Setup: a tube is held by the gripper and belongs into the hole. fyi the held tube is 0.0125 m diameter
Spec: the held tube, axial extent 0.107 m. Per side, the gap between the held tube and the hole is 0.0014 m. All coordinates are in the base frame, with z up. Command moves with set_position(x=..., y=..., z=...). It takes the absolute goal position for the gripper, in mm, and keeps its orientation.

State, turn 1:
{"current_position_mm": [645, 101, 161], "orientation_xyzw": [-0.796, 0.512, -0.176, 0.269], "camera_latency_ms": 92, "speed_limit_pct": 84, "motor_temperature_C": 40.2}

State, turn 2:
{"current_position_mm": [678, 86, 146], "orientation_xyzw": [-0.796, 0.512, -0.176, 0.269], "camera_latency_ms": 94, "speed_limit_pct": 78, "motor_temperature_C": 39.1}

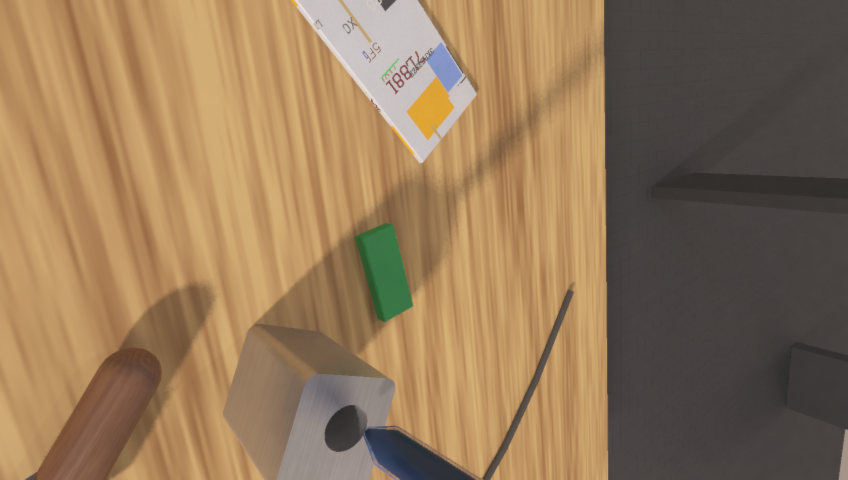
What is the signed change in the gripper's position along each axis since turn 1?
[33, -15, -15]
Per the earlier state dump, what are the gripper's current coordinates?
[678, 86, 146]
